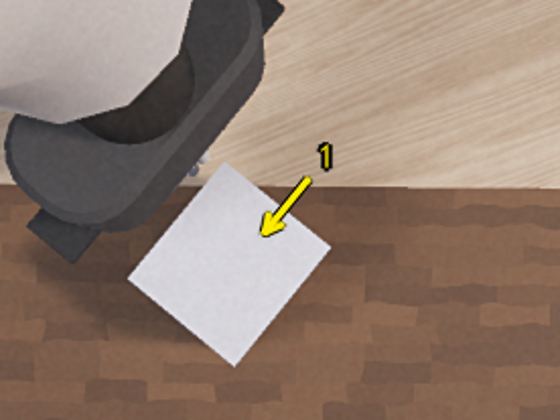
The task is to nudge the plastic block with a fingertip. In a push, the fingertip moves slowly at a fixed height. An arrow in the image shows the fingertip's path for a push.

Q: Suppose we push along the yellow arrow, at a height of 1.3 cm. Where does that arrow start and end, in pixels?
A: From [307, 180] to [264, 232]

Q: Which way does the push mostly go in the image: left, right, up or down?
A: down

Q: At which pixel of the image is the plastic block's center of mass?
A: [234, 264]

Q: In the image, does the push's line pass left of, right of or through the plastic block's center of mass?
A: Through it

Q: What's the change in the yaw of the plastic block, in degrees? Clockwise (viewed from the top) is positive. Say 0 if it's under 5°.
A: 0
